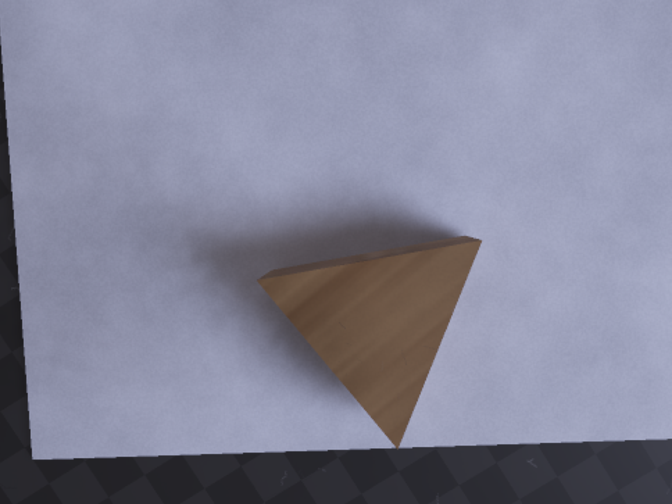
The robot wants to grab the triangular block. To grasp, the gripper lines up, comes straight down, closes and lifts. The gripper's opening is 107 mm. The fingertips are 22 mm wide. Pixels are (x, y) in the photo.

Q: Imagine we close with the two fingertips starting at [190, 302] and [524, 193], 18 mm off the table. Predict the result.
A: It's held firmly, and lifts cleanly.
